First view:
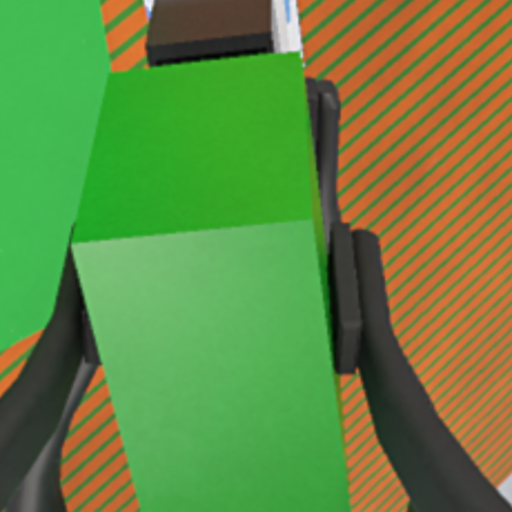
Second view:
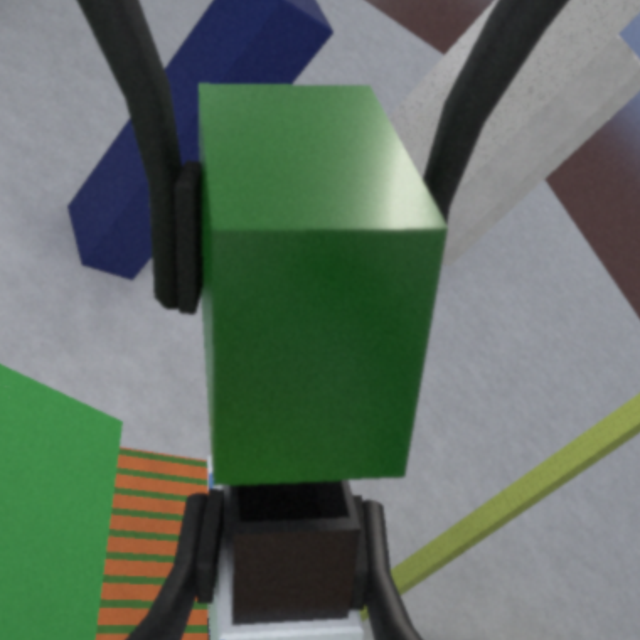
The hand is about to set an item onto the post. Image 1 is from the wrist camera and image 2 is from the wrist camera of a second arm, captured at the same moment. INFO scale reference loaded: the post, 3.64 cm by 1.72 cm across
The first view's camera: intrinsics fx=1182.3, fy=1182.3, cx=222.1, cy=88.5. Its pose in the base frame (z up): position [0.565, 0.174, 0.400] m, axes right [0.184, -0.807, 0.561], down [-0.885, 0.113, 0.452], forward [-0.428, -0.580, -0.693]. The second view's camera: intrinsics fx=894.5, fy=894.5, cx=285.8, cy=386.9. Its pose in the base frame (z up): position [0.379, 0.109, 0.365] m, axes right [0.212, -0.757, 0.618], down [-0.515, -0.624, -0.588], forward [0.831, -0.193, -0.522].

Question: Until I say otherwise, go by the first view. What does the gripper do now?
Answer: It's lined up and straight, so slide it straight on.
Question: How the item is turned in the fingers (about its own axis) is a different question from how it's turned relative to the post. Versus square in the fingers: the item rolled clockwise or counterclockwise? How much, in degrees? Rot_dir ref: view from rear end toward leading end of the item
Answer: 10° counterclockwise
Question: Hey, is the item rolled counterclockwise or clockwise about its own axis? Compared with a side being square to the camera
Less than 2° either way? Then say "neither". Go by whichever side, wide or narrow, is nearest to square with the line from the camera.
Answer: counterclockwise
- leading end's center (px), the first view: (229, 202)
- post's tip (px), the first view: (227, 153)
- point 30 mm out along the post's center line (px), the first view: (221, 290)
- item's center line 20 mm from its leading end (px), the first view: (225, 302)
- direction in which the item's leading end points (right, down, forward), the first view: [0.03, -0.50, 0.86]
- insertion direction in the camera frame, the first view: [0.02, -0.49, 0.87]
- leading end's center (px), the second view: (290, 379)
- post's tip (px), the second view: (283, 444)
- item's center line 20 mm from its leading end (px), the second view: (298, 254)
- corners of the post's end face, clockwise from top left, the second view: (219, 375), (322, 372), (360, 528), (233, 534)
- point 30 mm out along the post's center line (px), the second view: (293, 267)
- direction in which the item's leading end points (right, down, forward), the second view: [-0.05, 0.80, 0.60]
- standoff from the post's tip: 12 mm
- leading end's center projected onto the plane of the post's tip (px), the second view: (286, 444)
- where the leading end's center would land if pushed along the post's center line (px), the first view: (230, 153)
